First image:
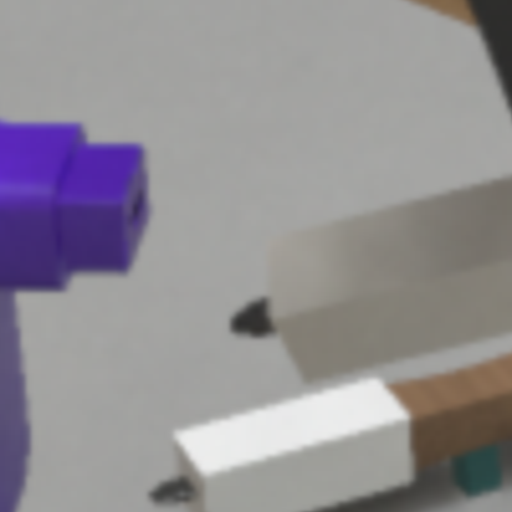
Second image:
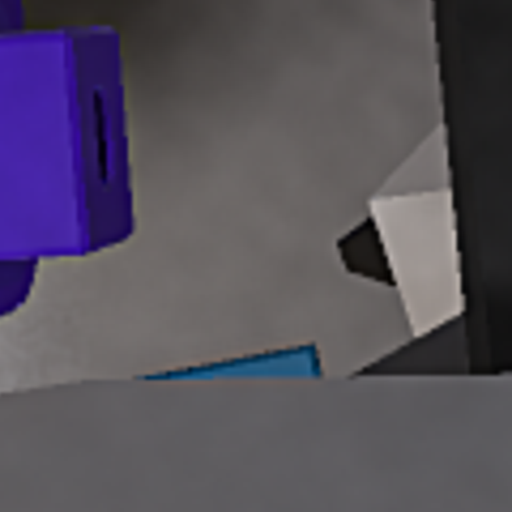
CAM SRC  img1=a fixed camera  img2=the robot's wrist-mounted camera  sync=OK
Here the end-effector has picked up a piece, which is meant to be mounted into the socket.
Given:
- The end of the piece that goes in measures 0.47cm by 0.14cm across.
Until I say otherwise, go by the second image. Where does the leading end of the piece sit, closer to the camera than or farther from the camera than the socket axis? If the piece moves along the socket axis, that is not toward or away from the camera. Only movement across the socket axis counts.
Farther
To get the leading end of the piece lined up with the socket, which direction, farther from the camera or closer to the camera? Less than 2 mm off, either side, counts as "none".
Closer
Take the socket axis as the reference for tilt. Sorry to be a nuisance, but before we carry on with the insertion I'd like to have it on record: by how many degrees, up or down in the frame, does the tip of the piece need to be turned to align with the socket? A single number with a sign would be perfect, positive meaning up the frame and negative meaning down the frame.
+4°
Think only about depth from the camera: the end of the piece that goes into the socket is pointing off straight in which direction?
Away from the camera
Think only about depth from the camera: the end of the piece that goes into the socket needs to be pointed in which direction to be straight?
Toward the camera
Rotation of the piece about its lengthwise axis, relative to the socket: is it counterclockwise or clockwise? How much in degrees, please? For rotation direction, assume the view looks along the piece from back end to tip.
Counterclockwise, 19°
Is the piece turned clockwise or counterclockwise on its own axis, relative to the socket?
Counterclockwise
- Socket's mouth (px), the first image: [137, 209]
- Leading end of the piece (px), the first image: [231, 325]
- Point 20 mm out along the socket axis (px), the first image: [328, 215]
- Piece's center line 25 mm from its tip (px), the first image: [467, 265]
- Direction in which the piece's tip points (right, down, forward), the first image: [-0.93, 0.26, 0.25]
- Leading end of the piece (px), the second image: [343, 255]
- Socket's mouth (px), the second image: [104, 137]
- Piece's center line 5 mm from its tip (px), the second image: [420, 245]
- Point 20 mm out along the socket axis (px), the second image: [464, 113]
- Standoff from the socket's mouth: 10.8 mm
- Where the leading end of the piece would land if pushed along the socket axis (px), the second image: [159, 268]
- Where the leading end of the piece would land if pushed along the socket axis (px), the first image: [127, 321]
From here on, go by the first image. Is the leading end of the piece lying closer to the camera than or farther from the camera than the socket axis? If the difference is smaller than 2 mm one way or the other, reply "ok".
Closer
